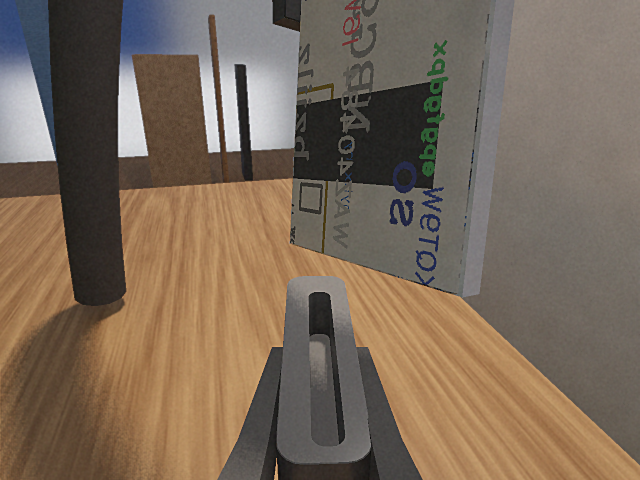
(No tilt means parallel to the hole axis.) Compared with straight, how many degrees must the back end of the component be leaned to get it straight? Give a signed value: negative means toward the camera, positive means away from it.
-15°
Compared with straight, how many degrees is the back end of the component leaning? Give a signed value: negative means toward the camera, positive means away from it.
+15°
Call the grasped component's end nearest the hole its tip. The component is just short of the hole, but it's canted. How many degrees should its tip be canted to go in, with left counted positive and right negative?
-2°
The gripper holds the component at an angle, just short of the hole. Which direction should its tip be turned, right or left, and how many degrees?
Right, 2 degrees
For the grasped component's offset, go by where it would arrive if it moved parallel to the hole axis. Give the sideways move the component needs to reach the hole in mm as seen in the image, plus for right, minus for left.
-13.6 mm
